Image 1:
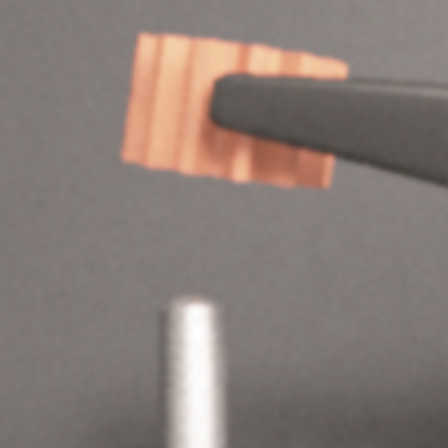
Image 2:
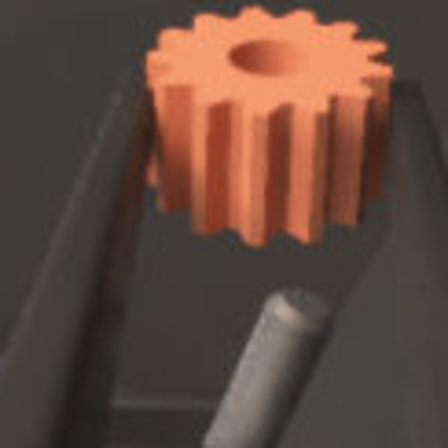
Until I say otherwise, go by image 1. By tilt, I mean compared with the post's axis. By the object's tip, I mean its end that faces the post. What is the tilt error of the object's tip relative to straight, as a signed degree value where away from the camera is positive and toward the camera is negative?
+19°
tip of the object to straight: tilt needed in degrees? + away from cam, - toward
-19°
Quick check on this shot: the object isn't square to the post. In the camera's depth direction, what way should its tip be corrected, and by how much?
Toward the camera, 19°
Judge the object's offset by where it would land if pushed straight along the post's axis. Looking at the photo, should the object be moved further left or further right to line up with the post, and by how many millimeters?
Further left, 4.5 mm
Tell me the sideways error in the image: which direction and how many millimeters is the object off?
Right, 4.5 mm
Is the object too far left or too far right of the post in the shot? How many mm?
Right, 4.5 mm
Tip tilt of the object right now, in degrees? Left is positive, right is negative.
+8°
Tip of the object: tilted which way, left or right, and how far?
8° to the left
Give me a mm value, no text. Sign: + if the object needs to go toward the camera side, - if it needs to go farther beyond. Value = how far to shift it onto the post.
-11.0
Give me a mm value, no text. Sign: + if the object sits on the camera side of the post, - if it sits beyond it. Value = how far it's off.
11.0
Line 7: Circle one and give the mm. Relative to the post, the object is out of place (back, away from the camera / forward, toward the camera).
Forward, toward the camera, 11.0 mm
